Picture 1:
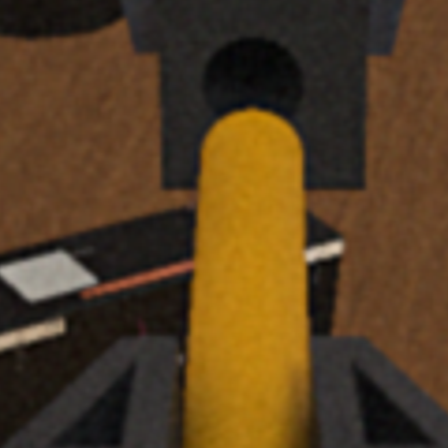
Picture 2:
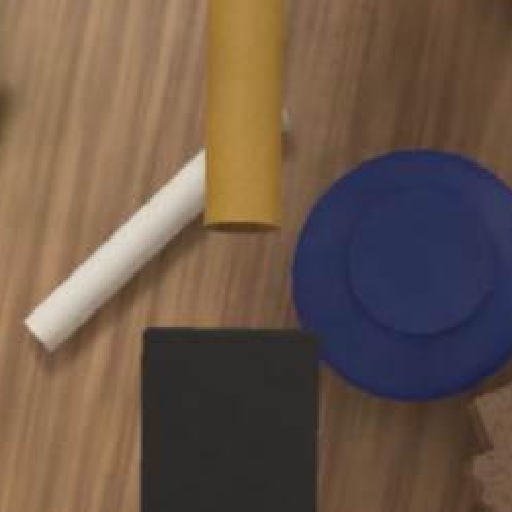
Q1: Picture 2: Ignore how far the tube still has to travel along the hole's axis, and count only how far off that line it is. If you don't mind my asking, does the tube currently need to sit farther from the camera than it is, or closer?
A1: closer
